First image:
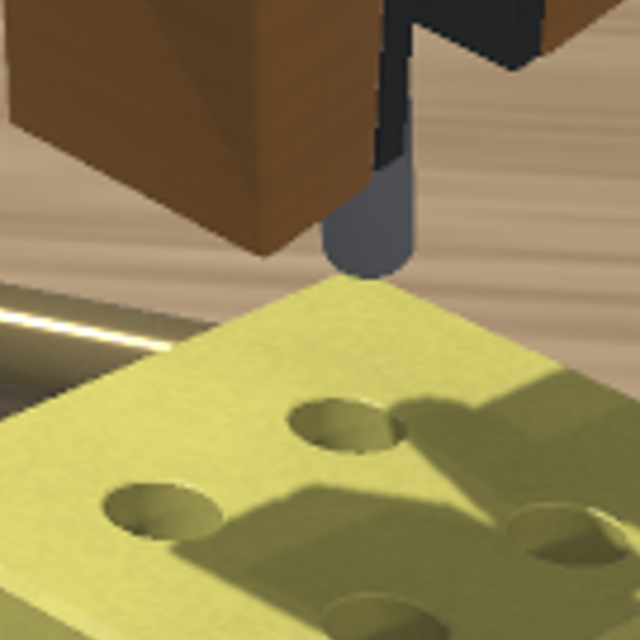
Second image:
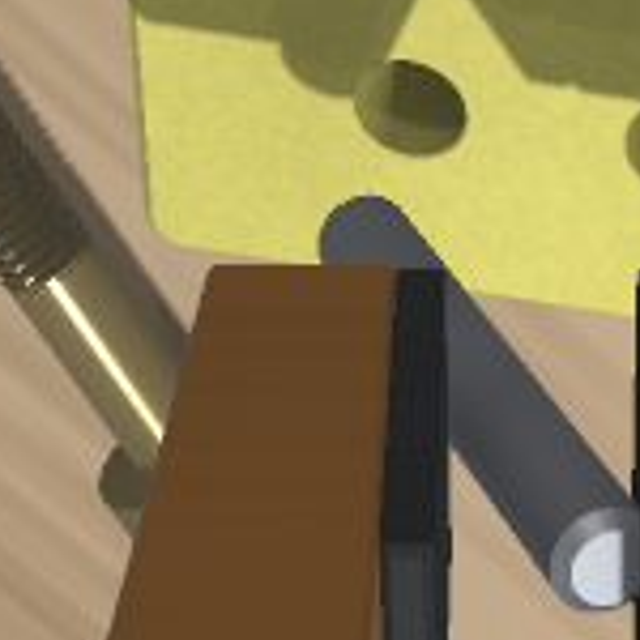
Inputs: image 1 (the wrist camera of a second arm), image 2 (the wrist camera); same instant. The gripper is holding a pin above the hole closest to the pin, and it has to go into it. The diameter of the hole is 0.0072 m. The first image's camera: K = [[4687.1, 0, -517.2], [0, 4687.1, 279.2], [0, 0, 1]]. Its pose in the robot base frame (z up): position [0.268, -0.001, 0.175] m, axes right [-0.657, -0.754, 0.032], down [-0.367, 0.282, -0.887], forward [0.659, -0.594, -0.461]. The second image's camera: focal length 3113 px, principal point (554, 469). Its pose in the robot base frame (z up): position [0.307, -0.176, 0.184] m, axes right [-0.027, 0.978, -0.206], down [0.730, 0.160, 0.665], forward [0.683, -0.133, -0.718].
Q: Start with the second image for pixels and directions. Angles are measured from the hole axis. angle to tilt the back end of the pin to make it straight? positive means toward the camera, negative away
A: -26°
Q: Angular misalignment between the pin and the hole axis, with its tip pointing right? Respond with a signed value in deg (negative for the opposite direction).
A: -24
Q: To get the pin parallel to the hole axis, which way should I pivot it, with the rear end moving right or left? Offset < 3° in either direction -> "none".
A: Left
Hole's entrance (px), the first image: (346, 423)
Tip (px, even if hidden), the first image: (368, 245)
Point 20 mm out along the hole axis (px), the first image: (384, 137)
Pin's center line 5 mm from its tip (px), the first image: (366, 204)
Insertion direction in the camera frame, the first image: [-0.03, 0.89, 0.46]
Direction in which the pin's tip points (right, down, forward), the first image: [0.19, 0.49, 0.85]
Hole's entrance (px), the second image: (408, 110)
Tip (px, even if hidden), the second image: (360, 235)
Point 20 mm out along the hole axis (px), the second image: (325, 313)
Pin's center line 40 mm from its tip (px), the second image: (593, 544)
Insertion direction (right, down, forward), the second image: [0.21, -0.66, 0.72]
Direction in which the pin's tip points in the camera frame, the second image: [-0.33, -0.44, 0.83]
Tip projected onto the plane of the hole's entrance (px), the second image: (411, 110)
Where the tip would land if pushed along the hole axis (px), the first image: (344, 424)
